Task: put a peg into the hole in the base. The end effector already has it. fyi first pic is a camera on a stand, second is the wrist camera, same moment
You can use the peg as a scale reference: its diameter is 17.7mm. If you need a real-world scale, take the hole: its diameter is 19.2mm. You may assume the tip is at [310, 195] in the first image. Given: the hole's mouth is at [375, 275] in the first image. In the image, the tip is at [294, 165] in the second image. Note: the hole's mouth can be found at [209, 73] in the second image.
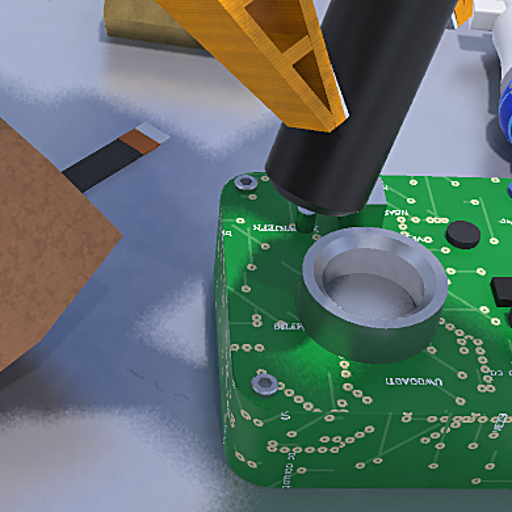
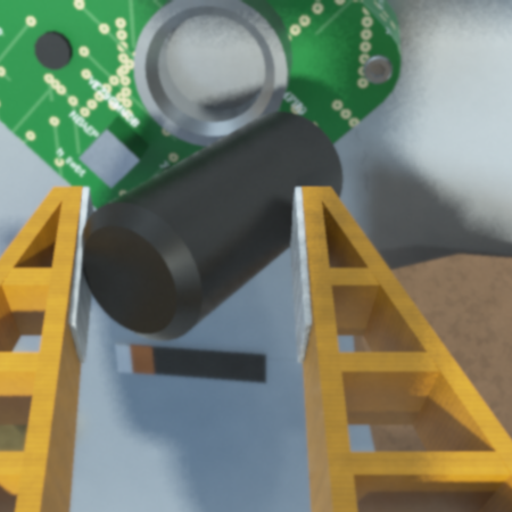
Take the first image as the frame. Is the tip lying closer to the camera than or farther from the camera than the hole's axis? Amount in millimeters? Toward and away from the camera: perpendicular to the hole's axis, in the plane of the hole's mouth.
12.1 mm closer
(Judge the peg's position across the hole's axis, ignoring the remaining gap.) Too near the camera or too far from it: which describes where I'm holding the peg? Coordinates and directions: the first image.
Too near the camera.
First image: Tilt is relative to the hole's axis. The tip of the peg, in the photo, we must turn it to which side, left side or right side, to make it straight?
right
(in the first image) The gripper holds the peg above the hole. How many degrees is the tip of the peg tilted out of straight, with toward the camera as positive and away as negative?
+20°
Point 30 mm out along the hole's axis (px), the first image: [404, 145]
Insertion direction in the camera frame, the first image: [-0.07, 0.70, 0.71]
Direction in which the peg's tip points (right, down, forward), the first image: [-0.34, 0.83, 0.45]
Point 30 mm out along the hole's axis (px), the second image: [172, 136]
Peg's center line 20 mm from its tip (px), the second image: [221, 216]
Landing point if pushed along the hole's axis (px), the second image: [307, 107]
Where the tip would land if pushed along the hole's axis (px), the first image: [292, 306]
